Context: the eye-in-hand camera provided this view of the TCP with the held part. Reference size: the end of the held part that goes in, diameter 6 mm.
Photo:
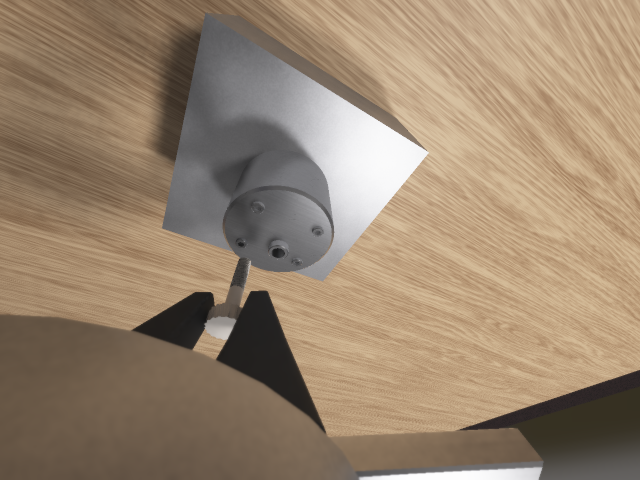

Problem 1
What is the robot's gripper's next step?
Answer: Tilt the held part's rear end 3° further from the camera, pivoting on its tip. Shift the held part 14 mm to the right and 5 mm nearer to the camera. Then slide it straight in.
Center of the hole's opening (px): (278, 253)
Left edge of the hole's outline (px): (271, 252)
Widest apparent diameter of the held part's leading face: 13 px
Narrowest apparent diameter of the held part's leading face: 9 px
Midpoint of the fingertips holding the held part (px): (232, 301)
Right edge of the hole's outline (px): (284, 254)
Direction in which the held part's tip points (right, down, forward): [-0.04, -0.61, 0.79]
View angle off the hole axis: 44°
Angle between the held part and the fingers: 21°
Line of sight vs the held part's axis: 44°
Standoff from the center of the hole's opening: 4 mm
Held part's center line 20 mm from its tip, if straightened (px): (235, 296)
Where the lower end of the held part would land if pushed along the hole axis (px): (246, 255)
